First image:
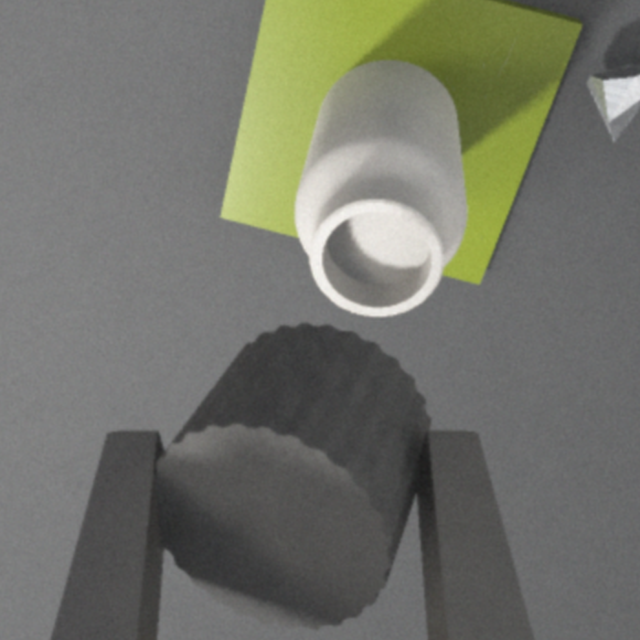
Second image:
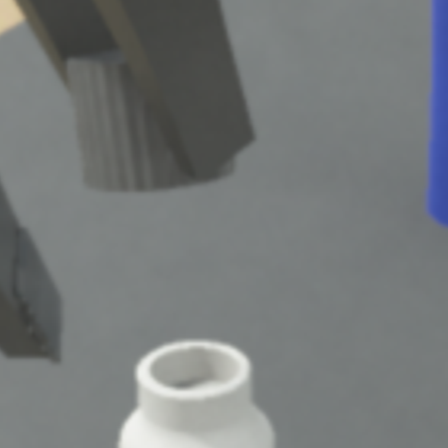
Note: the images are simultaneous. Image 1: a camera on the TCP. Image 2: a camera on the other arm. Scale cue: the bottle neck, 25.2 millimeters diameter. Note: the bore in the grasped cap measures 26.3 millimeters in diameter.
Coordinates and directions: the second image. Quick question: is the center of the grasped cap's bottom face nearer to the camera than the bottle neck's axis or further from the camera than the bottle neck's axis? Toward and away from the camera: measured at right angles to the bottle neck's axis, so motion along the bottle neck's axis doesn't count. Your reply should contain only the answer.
Further
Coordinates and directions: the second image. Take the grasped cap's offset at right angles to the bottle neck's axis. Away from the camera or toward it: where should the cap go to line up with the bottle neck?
Toward it
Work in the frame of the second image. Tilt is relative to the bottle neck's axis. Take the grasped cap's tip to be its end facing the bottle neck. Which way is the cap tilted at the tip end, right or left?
Right
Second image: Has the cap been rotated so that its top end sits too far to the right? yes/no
no
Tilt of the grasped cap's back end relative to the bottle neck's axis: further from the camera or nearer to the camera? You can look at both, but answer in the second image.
Further
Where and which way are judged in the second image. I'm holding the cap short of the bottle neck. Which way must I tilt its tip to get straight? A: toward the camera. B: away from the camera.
B
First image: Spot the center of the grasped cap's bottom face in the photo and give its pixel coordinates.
(324, 418)
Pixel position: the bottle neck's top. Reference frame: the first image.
(376, 261)
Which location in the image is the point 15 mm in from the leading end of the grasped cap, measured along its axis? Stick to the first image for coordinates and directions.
(291, 481)
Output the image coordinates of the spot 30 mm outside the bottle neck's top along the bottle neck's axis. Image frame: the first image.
(368, 352)
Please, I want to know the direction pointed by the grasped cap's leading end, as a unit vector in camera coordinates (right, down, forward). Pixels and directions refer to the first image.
[0.33, -0.43, 0.84]
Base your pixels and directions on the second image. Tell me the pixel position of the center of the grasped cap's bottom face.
(161, 176)
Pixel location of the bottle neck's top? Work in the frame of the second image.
(194, 368)
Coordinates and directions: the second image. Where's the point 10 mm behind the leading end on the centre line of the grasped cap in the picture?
(154, 128)
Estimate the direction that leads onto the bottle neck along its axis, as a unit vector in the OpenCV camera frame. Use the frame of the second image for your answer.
[-0.02, 0.84, 0.54]
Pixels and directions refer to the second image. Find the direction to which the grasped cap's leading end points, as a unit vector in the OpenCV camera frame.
[0.08, 0.93, 0.36]
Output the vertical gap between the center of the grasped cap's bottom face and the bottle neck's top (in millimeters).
44.3
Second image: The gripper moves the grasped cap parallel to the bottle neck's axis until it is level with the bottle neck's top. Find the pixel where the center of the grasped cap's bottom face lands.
(171, 361)
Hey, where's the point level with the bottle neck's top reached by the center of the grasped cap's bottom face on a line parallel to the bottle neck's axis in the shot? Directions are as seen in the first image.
(345, 270)
